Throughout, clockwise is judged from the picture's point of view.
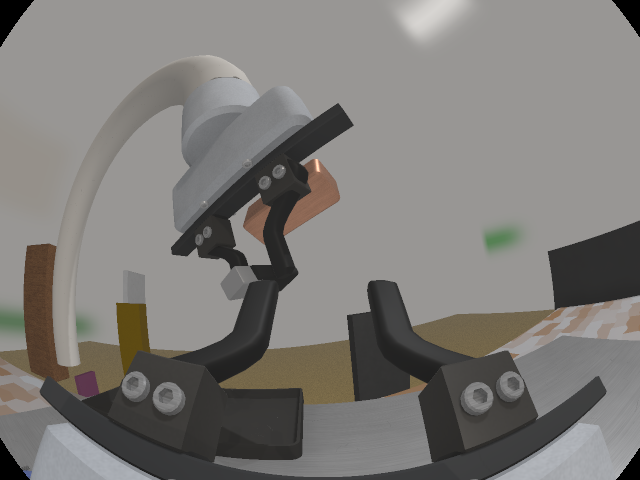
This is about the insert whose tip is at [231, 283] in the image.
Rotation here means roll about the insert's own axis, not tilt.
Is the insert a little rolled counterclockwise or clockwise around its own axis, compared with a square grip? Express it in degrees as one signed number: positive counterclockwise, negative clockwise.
+14
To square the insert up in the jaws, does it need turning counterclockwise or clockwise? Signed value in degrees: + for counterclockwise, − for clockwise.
-14
